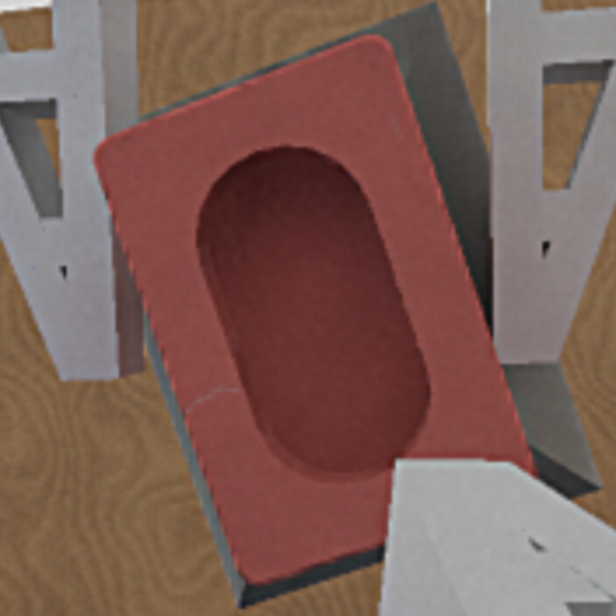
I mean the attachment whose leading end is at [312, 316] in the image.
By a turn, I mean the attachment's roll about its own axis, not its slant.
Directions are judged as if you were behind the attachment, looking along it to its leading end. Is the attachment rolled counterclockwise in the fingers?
no
